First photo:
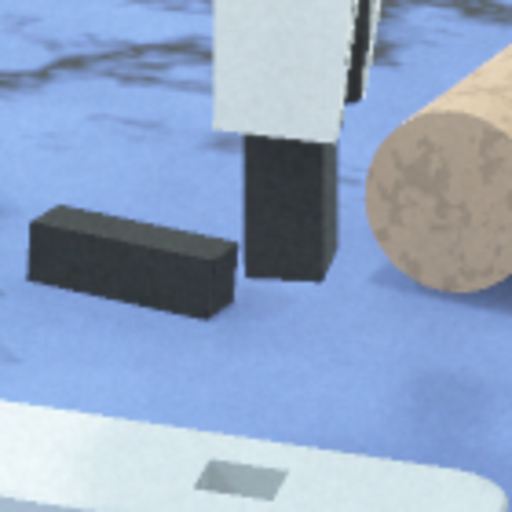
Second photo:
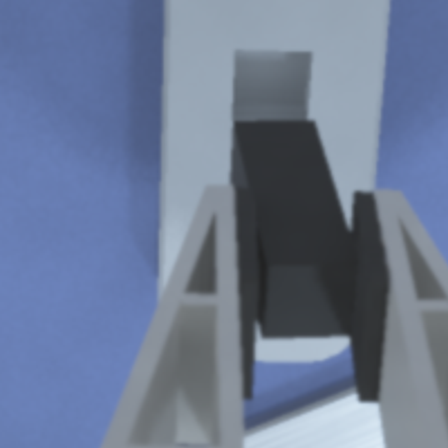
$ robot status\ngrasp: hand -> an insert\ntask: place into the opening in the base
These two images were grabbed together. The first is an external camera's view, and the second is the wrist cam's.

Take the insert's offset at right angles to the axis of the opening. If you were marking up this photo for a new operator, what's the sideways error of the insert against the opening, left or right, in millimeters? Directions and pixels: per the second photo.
Left, 1 mm
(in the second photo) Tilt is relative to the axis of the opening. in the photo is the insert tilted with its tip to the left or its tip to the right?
left
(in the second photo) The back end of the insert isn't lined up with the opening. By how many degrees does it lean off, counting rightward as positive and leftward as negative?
+5°
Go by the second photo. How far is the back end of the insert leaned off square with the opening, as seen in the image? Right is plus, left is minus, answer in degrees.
5°
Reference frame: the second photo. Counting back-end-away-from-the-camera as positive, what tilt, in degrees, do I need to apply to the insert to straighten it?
-6 degrees
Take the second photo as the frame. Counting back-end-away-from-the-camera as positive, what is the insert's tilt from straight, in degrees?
6 degrees
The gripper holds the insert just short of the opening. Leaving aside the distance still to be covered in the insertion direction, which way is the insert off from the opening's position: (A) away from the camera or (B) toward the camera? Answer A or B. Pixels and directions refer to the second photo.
B
